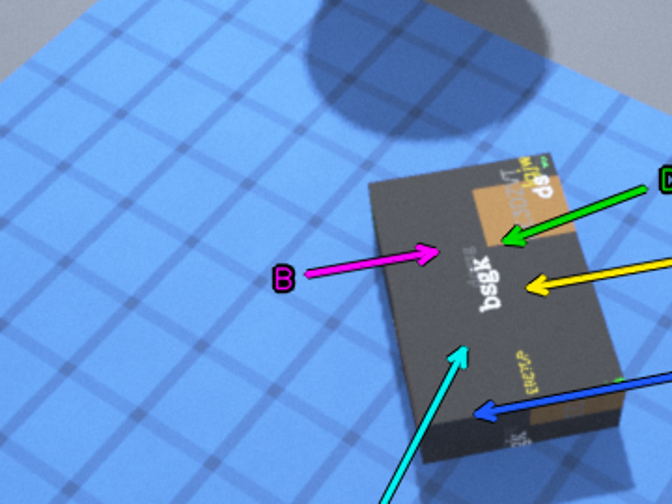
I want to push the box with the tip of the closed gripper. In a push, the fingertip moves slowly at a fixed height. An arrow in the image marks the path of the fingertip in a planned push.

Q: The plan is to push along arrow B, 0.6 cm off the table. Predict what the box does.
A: It slides, and turns clockwise by about 30° (seen from above).
